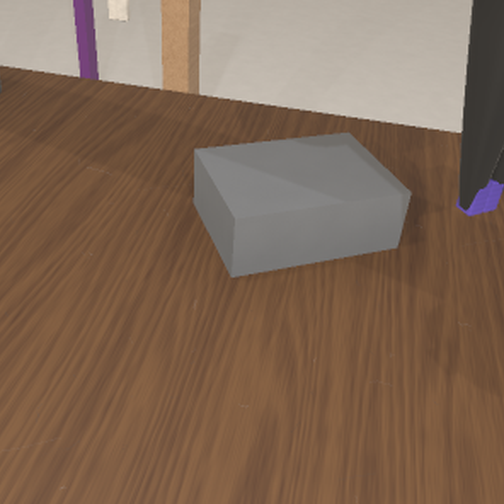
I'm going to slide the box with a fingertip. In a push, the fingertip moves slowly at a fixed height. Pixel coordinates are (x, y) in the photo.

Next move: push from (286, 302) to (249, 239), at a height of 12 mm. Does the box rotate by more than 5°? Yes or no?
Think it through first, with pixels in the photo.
In the photo, it goes mostly up.
The center of mass is at (295, 198). Projected to the push's height, it's at (294, 207).
The push's line passes left of the center of mass.
Pushing up, left of the center of mass, turns it clockwise.
Answer: Yes
